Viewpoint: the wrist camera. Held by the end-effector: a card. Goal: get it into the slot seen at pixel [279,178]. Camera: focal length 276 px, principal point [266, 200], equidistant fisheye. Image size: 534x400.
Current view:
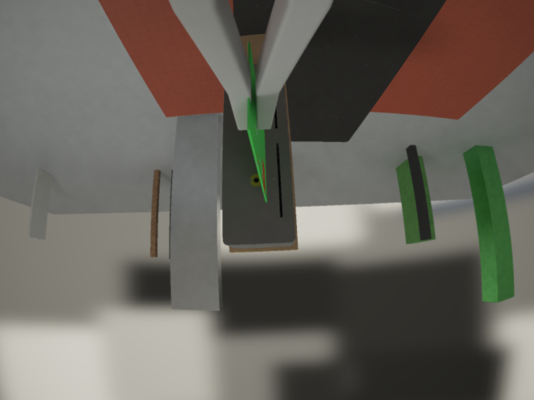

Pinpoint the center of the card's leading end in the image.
[265, 165]
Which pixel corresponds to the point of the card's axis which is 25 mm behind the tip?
[261, 147]
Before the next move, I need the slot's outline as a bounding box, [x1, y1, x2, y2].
[276, 143, 282, 216]
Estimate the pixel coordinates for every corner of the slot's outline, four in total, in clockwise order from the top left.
[276, 143], [278, 143], [282, 216], [280, 216]
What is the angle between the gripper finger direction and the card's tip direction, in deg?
8
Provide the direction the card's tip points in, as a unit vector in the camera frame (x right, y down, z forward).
[0.08, 0.33, 0.94]
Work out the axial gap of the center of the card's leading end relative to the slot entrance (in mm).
4.2
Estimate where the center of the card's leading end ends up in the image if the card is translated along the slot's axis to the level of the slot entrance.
[265, 167]
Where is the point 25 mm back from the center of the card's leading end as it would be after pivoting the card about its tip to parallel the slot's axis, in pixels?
[261, 151]
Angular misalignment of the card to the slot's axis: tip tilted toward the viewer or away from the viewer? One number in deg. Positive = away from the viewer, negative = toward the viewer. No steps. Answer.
-6
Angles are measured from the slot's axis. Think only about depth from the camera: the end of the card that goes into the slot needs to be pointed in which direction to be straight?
Away from the camera
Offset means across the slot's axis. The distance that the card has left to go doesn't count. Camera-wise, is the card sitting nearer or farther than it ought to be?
farther
